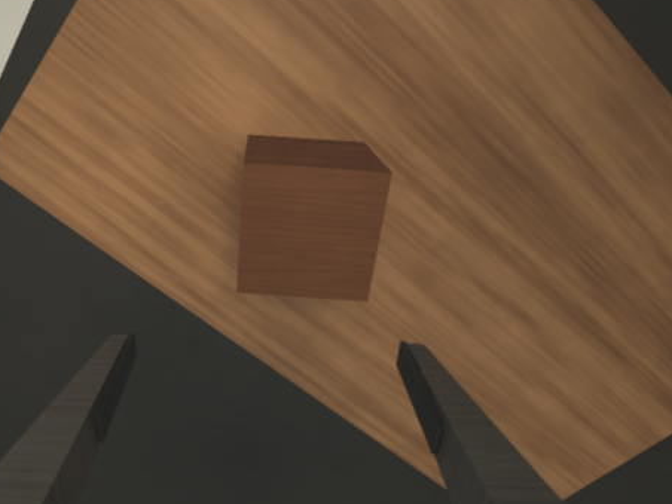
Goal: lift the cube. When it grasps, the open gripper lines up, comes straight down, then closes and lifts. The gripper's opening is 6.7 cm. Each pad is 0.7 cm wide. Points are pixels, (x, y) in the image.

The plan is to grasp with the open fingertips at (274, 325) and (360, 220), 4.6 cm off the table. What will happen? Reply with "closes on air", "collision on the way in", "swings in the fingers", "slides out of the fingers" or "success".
collision on the way in
